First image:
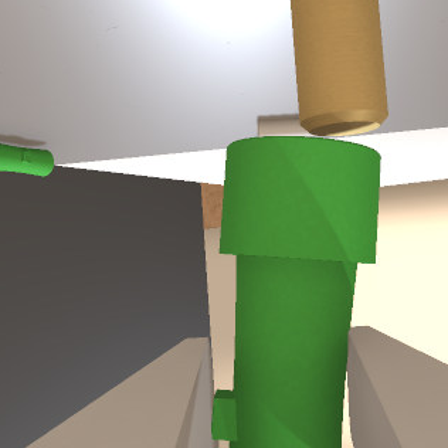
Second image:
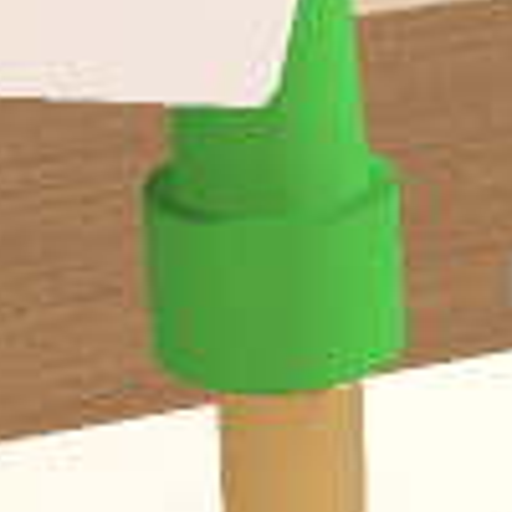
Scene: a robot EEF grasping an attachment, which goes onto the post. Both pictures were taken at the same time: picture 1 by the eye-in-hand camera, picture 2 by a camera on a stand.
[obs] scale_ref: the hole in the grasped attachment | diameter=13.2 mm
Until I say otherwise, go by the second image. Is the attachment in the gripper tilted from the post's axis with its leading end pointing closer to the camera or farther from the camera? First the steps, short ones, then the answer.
If it were straight, the attachment would be seen about 76° from end-on
It's seen about 68° from end-on
Its tail end leans 76 - 68 = 8° closer to the camera, so its leading end points farther from the camera
Answer: farther

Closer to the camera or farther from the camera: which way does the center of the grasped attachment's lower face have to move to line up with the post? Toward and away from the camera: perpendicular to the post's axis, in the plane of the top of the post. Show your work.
The second image: leading end at (279, 347), post at (288, 363)
The first image: leading end at (303, 152), post at (344, 129)
Let g be the gap along the axis, d the offset away from the second image's camera, and s the offset to the right in the second image
s ≈ -0.7 mm
In the second image it looks 1.4 mm out along the axis: 0.97 g + 0.24 d = 1.4
In the first image it looks -5.8 mm across the axis (right is positive): 0.99 d - 0.17 s = -5.8
Solving: g = 2.9 mm, d = -6.0 mm
Answer: farther

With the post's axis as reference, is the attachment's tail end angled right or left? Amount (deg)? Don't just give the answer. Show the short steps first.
Leading end at (279, 347)
20 mm back along its center line: (266, 121)
If it were straight, that would be at (269, 111)
The difference has a component of 3.5 px left
At about 12.18 px/mm, that's 3.5 / 12.18 = 0.3 mm
Its tail end leans asin(0.3 / 20) = 1° that way, so its leading end points right
Answer: left, 1 deg
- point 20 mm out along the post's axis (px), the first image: (356, 273)
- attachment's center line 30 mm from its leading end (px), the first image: (289, 374)
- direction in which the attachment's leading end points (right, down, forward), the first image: [0.07, -0.99, 0.08]
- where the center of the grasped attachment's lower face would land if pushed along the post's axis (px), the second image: (280, 381)
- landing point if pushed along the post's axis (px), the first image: (301, 131)
